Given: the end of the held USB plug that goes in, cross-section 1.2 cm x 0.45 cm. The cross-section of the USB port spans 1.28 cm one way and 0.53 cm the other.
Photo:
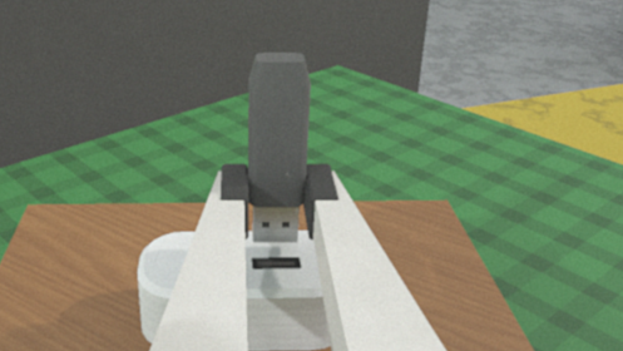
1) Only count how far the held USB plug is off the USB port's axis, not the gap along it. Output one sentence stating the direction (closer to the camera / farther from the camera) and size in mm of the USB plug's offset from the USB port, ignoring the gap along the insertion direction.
The USB plug is 6.5 mm farther from the camera.

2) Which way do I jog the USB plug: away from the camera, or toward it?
toward

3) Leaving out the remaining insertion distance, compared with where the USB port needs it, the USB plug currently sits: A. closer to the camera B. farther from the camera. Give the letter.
B
